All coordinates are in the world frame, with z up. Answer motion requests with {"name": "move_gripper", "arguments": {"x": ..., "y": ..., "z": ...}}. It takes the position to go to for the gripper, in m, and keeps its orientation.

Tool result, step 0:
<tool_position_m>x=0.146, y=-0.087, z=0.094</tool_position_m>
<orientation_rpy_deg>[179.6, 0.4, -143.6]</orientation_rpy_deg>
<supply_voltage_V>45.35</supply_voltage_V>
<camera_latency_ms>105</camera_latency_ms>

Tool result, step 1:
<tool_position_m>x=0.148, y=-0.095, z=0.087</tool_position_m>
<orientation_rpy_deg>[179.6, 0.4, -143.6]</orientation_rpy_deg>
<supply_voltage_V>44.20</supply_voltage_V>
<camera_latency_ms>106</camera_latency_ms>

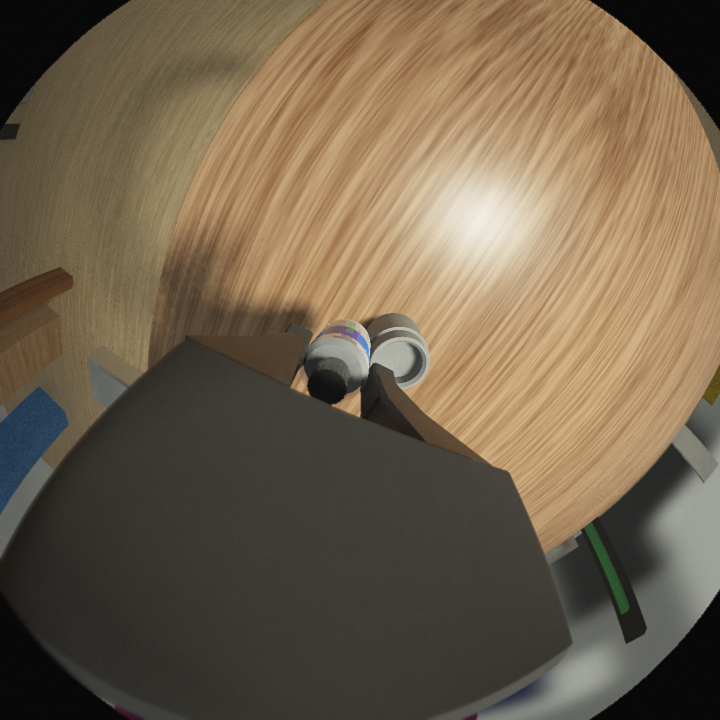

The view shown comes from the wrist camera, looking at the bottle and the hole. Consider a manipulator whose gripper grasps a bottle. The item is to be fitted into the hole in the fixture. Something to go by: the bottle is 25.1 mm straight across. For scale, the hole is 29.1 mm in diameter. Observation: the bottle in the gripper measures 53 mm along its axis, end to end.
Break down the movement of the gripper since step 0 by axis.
x=0.002, y=-0.008, z=-0.007
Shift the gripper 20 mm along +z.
{"name": "move_gripper", "arguments": {"x": 0.148, "y": -0.095, "z": 0.107}}
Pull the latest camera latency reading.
106 ms
